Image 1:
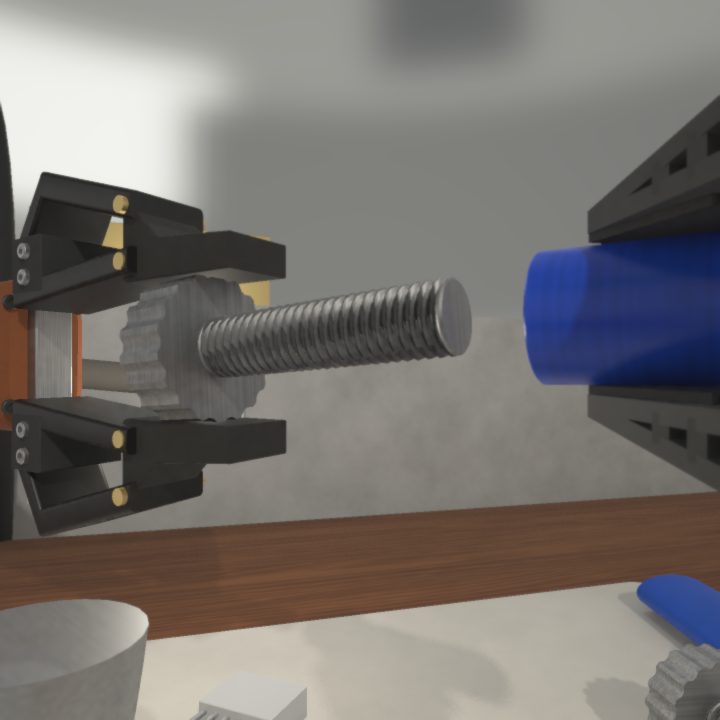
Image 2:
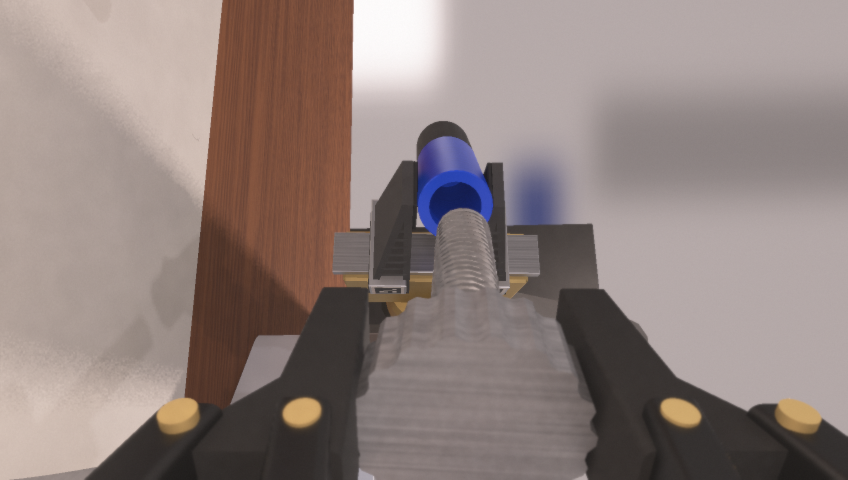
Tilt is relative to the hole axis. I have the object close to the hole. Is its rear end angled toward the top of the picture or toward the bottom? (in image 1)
Bottom
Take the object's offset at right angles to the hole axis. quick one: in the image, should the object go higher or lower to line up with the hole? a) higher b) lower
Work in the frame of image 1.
b
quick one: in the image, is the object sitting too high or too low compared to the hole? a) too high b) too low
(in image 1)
a
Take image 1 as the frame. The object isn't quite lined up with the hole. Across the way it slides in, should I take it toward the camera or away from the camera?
away
